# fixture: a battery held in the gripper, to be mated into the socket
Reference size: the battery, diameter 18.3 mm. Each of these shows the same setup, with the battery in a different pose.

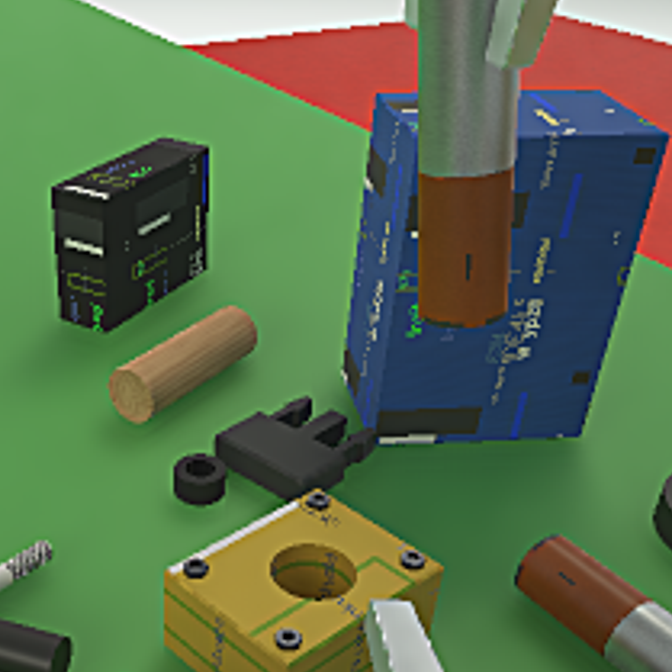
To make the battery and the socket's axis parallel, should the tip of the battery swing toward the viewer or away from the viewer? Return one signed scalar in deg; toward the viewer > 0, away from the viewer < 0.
-4

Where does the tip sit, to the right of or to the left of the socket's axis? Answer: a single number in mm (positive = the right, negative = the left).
23.6

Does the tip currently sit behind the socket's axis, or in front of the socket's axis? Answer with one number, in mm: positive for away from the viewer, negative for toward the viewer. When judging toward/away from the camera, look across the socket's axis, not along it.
18.0

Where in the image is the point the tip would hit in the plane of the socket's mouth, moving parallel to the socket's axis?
x=417, y=540

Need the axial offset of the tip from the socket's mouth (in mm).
61.8 mm

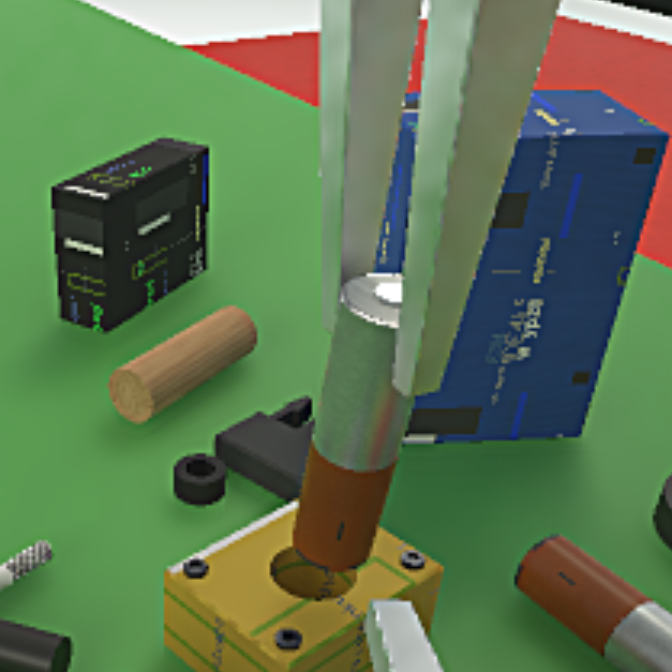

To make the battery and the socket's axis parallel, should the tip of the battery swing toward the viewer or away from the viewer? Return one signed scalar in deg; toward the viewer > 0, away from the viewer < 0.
6

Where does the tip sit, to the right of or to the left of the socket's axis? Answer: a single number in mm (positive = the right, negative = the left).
3.4

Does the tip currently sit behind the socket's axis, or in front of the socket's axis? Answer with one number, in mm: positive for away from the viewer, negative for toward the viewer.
-3.6

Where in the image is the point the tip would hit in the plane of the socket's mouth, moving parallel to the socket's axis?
x=326, y=582

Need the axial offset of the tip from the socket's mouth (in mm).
11.9 mm

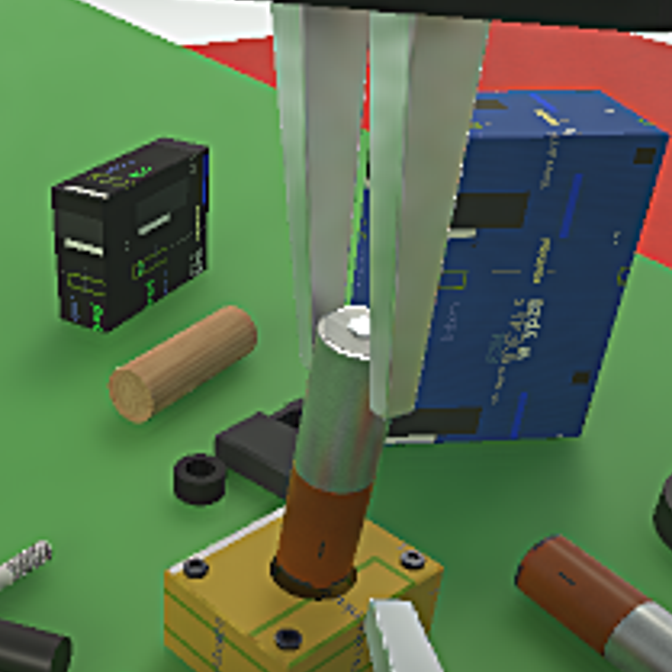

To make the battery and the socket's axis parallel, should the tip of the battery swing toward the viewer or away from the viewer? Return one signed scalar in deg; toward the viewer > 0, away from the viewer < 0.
6

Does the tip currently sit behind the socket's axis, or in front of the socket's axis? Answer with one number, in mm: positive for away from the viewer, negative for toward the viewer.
1.8

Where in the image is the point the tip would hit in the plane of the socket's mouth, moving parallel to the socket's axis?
x=313, y=566

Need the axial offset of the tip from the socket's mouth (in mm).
1.8 mm

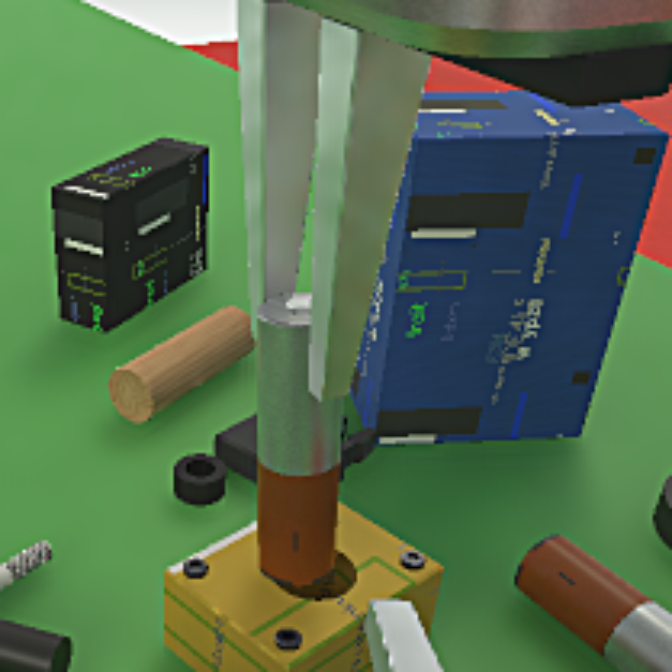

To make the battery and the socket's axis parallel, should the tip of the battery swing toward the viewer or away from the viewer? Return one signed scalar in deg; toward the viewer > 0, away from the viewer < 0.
-3

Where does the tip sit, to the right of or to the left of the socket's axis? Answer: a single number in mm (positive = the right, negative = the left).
-4.2

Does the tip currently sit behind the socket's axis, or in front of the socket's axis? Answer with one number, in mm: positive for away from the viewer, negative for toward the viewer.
0.6

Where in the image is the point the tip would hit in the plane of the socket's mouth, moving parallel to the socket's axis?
x=295, y=567

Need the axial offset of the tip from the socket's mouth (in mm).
1.3 mm

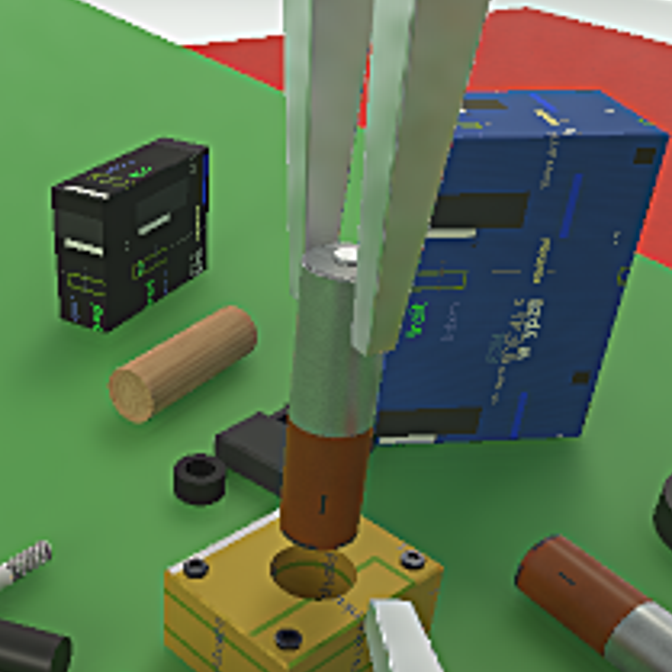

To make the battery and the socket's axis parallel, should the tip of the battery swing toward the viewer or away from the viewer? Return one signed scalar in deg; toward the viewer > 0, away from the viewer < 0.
0

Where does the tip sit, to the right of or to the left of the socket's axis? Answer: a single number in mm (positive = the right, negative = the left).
0.0

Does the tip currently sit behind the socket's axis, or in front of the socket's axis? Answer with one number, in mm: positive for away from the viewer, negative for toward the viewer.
0.0

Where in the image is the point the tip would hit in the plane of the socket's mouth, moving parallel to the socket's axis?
x=313, y=571

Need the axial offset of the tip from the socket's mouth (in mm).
13.4 mm
